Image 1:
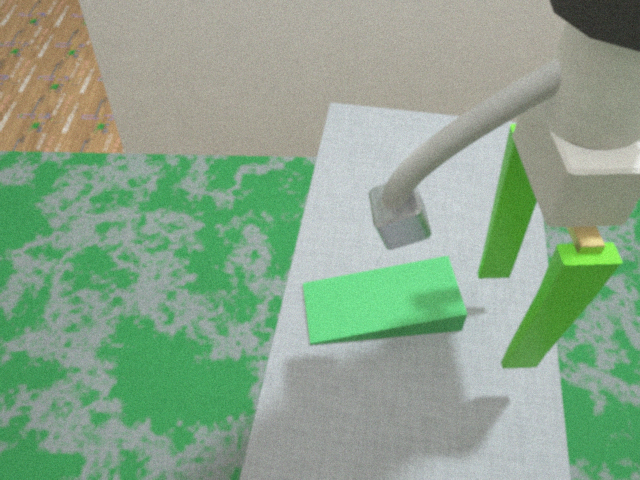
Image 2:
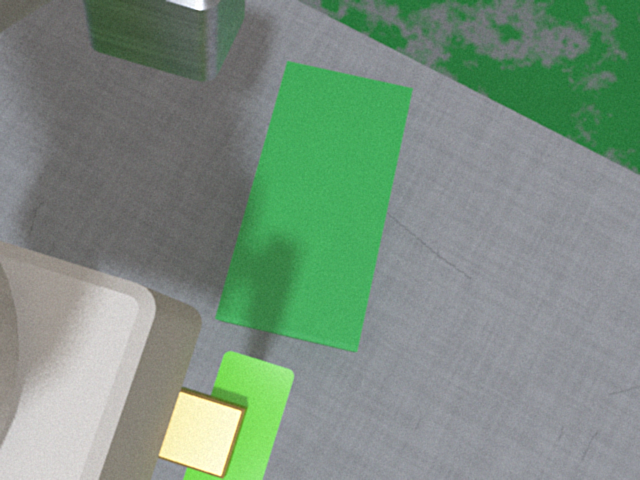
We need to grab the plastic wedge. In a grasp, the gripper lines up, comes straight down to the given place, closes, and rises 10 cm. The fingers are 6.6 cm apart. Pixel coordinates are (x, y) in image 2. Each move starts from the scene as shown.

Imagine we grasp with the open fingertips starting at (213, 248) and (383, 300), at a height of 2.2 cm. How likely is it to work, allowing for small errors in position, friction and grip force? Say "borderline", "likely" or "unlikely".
unlikely

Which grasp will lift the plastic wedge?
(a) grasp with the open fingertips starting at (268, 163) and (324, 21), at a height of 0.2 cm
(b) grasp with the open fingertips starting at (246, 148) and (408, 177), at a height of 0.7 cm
(b)

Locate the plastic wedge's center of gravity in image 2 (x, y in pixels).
(311, 233)

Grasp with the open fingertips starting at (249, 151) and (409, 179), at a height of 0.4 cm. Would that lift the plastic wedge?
Yes.

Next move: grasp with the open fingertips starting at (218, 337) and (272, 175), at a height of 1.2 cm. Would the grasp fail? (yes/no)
yes

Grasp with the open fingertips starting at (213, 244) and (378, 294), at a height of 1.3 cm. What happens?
It's held firmly, and lifts cleanly.
